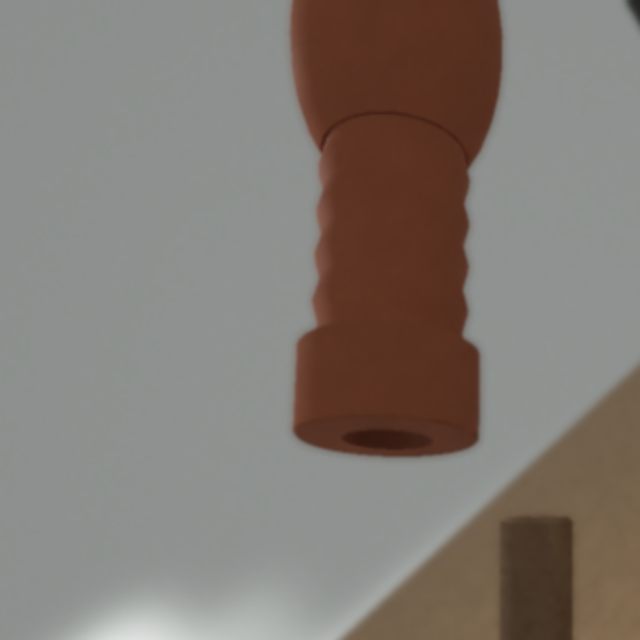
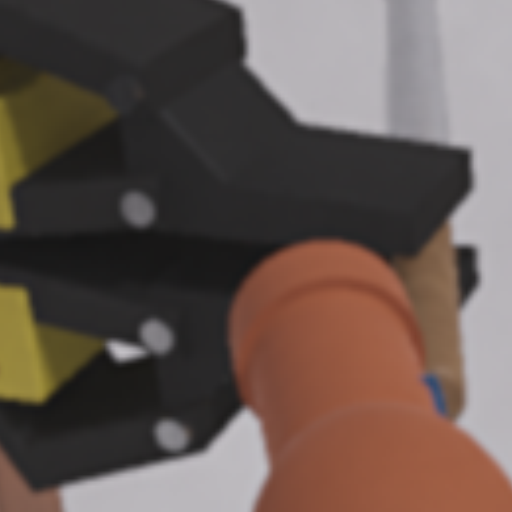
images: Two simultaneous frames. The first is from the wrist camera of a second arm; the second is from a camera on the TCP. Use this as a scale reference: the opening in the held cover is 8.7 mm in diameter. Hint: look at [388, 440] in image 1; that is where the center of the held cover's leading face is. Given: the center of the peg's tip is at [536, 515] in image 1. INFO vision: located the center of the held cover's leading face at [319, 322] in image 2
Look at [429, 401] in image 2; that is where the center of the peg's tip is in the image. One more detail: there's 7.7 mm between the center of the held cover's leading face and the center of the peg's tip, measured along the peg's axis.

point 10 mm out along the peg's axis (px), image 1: [536, 423]

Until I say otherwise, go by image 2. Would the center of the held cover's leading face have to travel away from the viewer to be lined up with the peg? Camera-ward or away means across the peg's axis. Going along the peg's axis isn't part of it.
yes
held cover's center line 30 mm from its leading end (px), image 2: [368, 487]
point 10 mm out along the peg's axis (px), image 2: [431, 452]

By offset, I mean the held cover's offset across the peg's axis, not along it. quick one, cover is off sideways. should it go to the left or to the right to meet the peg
to the right

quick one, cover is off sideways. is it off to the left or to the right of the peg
to the left

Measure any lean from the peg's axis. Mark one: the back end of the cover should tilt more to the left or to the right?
left
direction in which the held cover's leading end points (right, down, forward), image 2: [-0.24, -0.35, 0.91]
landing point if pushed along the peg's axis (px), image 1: [388, 521]
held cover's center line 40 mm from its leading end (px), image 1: [398, 64]

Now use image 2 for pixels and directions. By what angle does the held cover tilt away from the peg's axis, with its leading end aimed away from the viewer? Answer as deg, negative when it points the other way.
1
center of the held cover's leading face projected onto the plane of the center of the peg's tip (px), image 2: [323, 288]

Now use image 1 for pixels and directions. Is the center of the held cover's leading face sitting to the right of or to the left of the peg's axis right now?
left

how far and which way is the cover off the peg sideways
15.1 mm left

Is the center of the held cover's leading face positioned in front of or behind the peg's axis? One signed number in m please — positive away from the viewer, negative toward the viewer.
-0.0088

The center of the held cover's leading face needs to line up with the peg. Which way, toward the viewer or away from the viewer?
away
